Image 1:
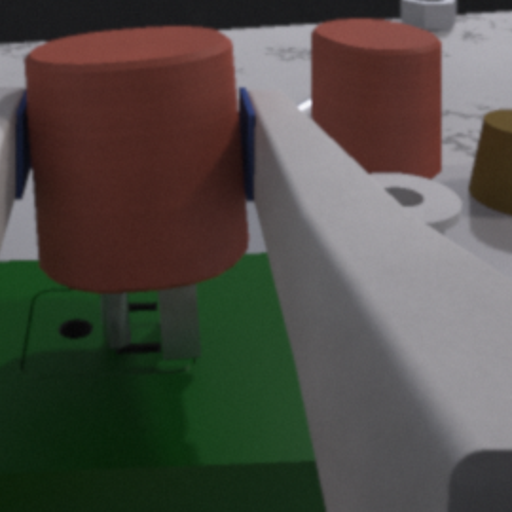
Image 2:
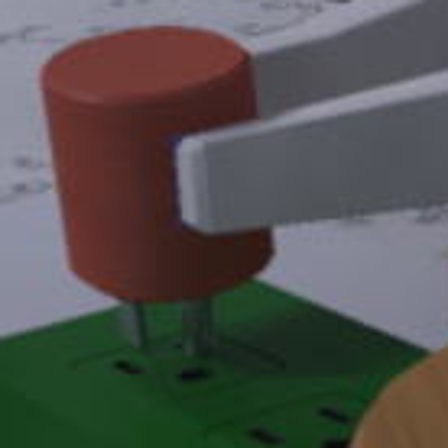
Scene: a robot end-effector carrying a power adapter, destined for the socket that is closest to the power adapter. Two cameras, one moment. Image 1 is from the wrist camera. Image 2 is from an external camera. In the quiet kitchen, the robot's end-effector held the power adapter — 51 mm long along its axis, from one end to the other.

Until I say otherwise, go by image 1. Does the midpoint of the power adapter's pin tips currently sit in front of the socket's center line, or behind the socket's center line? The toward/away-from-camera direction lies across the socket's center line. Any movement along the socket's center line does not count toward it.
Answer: In front

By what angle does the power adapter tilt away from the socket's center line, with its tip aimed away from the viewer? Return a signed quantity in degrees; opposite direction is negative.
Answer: -4

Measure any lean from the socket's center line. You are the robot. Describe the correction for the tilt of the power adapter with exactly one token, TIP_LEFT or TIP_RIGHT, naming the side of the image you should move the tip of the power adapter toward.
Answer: TIP_LEFT

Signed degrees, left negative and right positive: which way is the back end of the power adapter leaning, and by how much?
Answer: -4°

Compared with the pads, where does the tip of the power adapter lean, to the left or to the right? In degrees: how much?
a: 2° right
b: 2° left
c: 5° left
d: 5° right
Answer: d
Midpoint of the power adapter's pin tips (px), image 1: [151, 340]
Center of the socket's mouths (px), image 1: [108, 327]
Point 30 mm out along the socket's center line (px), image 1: [107, 160]
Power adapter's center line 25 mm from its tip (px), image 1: [139, 193]
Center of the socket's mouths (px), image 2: [177, 365]
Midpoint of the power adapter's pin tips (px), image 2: [183, 342]
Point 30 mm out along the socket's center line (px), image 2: [159, 193]
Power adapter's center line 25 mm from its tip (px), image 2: [164, 206]
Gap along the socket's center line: 0.8 mm
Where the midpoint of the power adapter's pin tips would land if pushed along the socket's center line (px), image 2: [184, 346]
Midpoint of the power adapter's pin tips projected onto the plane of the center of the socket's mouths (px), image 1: [151, 345]

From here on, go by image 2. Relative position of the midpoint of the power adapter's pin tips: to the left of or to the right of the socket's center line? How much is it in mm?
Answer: Right, 1.5 mm

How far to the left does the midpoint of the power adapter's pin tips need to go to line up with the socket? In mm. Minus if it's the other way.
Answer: 1.5
